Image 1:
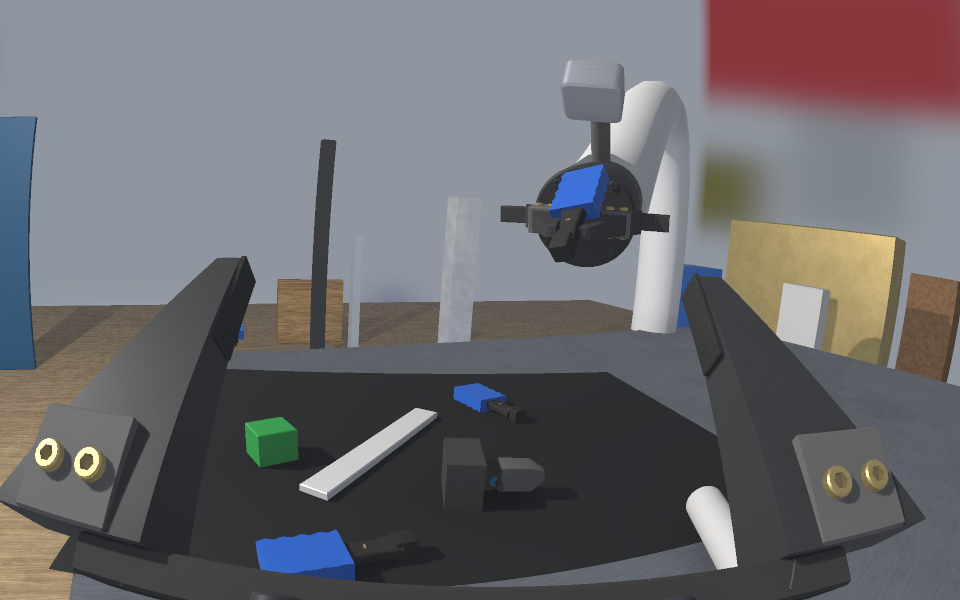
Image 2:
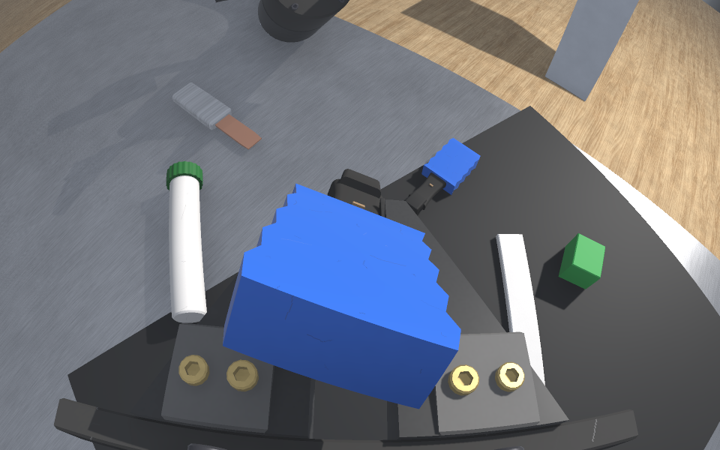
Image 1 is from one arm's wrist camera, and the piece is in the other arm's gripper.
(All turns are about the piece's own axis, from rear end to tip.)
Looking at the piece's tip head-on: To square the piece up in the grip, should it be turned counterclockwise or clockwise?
Clockwise
